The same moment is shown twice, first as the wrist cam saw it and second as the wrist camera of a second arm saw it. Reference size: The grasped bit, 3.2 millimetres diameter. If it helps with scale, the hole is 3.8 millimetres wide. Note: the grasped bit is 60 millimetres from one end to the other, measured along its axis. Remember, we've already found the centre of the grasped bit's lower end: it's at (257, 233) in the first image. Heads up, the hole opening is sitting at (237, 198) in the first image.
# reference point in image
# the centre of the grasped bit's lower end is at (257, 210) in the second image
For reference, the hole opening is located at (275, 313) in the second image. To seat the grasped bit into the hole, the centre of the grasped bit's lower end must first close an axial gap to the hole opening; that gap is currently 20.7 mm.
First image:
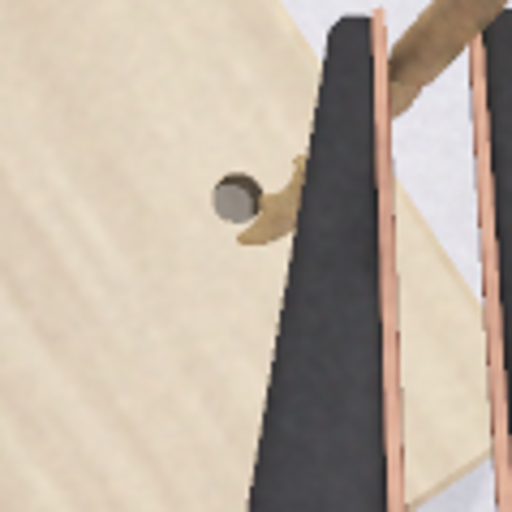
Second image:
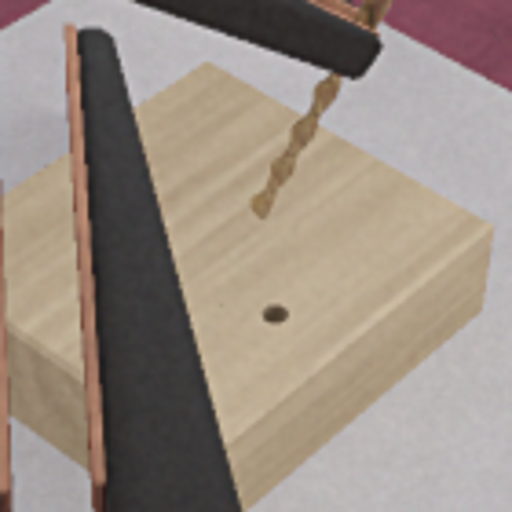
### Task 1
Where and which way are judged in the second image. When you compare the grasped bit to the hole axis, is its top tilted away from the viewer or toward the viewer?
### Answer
toward
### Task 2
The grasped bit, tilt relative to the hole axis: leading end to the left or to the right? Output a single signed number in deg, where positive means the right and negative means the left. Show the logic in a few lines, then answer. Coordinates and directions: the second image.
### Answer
Leading end at (257, 210)
30 mm back along its center line: (339, 67)
If it were straight, that would be at (265, 33)
The difference has a component of 75.4 px to the right
At about 7.93 px/mm, that's 75.4 / 7.93 = 9.5 mm
Its top leans asin(9.5 / 30) = 18° that way, so its leading end points to the left
Final answer: -18
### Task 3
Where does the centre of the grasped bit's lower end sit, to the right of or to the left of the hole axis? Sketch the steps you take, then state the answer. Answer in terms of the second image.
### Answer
Leading end at (257, 210), hole at (275, 313)
Gap along the axis ≈ 20.7 mm
Pushed straight in, it lands at (251, 319)
Its miss has a component of 22.7 px to the left
Scale that way ≈ 7.05 px/mm
Offset = 22.7 / 7.05 = 3.2 mm
Final answer: left
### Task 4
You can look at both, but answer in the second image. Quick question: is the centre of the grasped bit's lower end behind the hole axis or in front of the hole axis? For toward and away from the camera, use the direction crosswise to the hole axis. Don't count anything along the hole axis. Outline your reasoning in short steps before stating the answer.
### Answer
Leading end at (257, 210), hole at (275, 313)
Gap along the axis ≈ 20.7 mm
Pushed straight in, it lands at (251, 319)
Its miss has a component of 7.1 px toward the viewer
Scale that way ≈ 4.95 px/mm
Offset = 7.1 / 4.95 = 1.4 mm
Final answer: in front
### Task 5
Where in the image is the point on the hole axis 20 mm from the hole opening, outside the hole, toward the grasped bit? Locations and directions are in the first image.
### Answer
(251, 183)
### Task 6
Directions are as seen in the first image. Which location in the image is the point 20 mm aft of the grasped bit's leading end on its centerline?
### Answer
(346, 137)
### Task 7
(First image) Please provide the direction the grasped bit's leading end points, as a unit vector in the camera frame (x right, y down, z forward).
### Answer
[-0.43, 0.32, 0.84]
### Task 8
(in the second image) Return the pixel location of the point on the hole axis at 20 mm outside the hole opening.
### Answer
(281, 208)
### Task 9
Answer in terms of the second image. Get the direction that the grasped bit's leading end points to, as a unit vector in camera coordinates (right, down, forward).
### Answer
[-0.35, 0.62, 0.70]
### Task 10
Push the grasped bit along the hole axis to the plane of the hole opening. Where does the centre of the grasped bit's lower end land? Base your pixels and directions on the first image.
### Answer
(242, 244)
